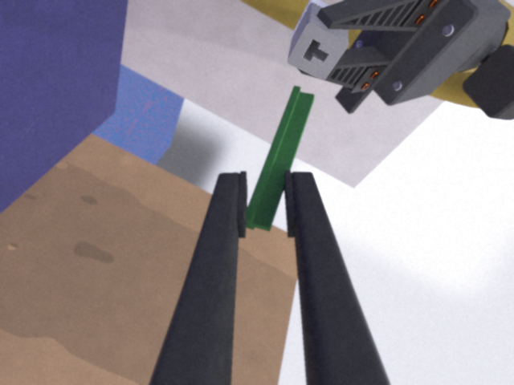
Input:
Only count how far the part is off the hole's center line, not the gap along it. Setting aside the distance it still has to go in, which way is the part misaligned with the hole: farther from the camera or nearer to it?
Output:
Farther
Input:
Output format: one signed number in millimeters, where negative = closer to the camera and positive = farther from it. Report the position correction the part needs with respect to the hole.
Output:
-0.8
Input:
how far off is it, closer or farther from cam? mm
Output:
farther, 0.8 mm
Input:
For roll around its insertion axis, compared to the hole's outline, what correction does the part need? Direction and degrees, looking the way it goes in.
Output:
Clockwise 25°
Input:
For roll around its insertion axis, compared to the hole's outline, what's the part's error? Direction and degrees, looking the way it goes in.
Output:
Counterclockwise 25°
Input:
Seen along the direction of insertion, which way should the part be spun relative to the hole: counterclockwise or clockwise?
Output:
It should be spun clockwise.
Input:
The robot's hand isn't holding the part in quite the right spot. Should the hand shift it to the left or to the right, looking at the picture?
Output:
It should shift it to the right.
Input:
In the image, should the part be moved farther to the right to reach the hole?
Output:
Yes
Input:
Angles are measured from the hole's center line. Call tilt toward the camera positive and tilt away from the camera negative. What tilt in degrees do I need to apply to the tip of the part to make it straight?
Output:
-10°
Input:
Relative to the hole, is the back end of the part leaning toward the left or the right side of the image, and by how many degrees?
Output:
Toward the left side, 10 degrees
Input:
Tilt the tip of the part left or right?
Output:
Left
